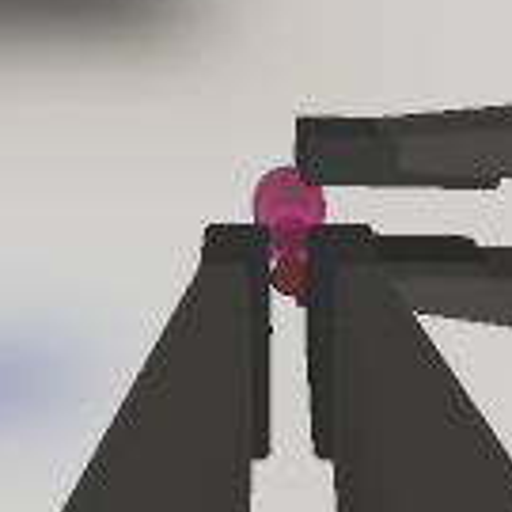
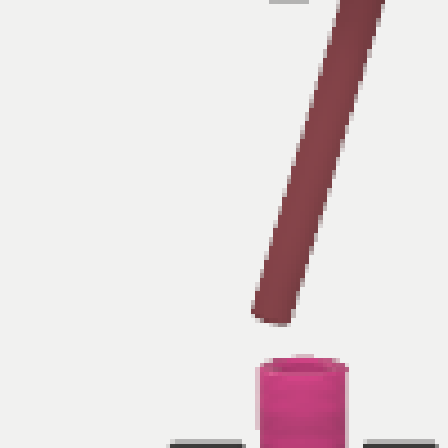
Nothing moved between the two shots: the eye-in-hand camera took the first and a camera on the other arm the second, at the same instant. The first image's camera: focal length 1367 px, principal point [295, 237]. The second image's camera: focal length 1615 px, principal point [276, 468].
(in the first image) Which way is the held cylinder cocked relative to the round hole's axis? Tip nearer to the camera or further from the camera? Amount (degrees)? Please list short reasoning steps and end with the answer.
If it were straight, the held cylinder would be seen about 18° from end-on
It's seen about 1° from end-on
Its tail end leans 18 - 1 = 17° nearer to the camera, so its tip points further from the camera
Final answer: further, 17 degrees
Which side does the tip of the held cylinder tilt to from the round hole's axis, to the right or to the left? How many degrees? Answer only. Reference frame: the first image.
0 degrees
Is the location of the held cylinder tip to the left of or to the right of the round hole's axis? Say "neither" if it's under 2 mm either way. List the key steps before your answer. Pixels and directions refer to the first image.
Tip at [290, 267], round hole at [290, 236]
Gap along the axis ≈ 5.3 mm
Pushed straight in, it lands at [289, 258]
Its miss has a component of 2.4 px to the left
Scale that way ≈ 5.78 px/mm
Offset = 2.4 / 5.78 = 0.4 mm
Final answer: neither
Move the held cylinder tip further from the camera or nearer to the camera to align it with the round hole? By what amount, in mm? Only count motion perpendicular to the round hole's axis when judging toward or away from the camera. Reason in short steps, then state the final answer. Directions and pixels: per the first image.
The first image: tip at [290, 267], round hole at [290, 236]
The second image: tip at [269, 321], round hole at [303, 365]
Let g be the gap along the axis, d the offset away from the first image's camera, and s the offset to the right in the first image
s ≈ -0.4 mm
In the first image it looks 5.3 mm out along the axis: 0.29 g + 0.96 d = 5.3
In the second image it looks 5.2 mm out along the axis: 0.98 g - 0.02 d - 0.21 s = 5.2
Solving: g = 5.3 mm, d = 3.9 mm
Final answer: nearer, 3.9 mm
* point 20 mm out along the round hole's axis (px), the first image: [292, 272]
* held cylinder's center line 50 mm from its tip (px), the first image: [288, 277]
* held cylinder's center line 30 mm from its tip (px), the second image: [342, 68]
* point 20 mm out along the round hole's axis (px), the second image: [303, 194]
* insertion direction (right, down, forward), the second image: [0.00, 0.96, 0.27]
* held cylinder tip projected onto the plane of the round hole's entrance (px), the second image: [269, 365]
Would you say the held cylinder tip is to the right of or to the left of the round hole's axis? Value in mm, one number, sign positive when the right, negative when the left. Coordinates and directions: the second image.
-4.0
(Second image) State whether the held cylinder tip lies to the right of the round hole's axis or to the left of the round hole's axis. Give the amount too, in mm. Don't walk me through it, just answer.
left, 4.0 mm
